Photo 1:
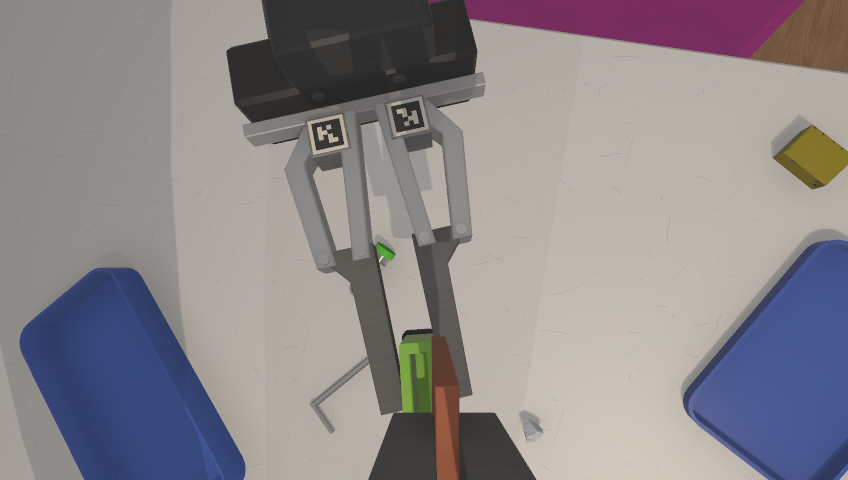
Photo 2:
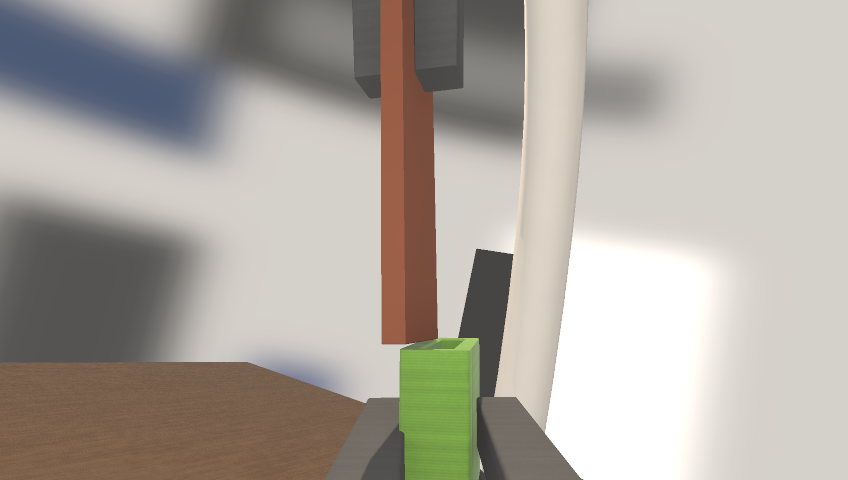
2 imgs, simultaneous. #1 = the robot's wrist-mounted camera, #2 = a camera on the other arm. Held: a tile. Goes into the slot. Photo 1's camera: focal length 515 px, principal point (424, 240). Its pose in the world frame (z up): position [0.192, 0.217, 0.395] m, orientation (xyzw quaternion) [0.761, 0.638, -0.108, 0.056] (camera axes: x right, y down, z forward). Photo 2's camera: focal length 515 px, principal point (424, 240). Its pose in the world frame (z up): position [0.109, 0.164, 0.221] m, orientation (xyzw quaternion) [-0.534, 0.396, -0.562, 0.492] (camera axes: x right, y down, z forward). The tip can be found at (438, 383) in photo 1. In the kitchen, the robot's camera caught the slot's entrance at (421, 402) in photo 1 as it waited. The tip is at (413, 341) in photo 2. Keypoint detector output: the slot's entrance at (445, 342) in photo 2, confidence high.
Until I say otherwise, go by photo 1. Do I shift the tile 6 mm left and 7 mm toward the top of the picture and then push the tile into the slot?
No. That move goes the wrong way. Turn the tile 3.7 degrees counterclockwise, as seen from its tail end. Shift the tile 6 mm left and 7 mm toward the bottom of the picture. Then slide it straight in.

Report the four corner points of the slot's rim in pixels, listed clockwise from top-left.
(409, 354), (426, 353), (433, 452), (416, 453)

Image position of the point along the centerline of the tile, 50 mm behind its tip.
(442, 424)

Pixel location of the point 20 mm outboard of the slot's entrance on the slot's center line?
(419, 417)

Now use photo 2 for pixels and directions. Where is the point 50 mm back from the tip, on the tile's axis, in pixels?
(410, 130)

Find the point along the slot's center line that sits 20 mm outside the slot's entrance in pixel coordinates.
(445, 258)

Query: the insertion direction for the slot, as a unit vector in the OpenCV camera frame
[-0.01, 0.99, -0.13]

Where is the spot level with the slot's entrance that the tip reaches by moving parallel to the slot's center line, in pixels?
(413, 344)

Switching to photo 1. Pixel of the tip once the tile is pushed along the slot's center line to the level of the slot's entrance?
(438, 383)
